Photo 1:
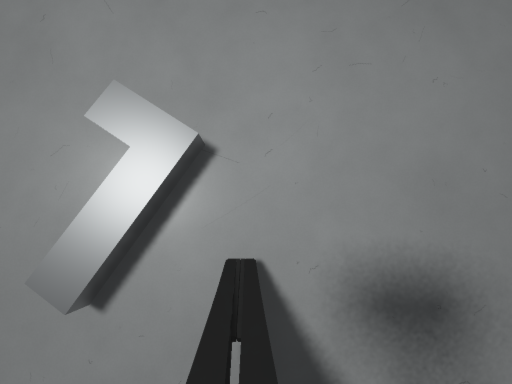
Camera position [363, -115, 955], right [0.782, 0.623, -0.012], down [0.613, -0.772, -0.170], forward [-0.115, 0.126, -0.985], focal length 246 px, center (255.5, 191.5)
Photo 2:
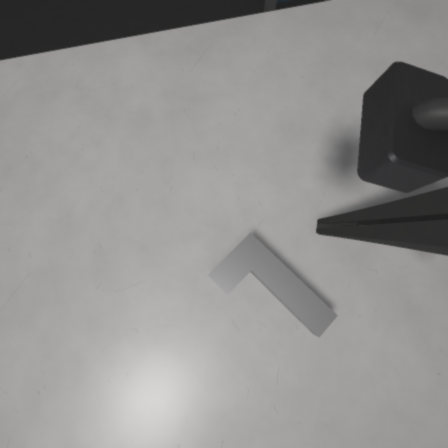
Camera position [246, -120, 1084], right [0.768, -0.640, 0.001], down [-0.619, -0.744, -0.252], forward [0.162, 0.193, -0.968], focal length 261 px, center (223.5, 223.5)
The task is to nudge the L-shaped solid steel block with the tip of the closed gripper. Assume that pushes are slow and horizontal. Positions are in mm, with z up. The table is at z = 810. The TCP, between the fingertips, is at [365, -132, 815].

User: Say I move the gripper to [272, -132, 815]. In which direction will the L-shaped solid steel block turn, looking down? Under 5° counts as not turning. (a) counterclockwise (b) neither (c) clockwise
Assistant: a

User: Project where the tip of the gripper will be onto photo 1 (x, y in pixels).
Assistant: [119, 159]

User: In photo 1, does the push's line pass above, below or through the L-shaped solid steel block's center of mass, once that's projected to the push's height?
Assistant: Above it

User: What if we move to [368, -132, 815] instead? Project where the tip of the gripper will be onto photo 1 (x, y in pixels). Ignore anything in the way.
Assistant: [245, 264]

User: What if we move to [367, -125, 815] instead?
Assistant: [252, 252]
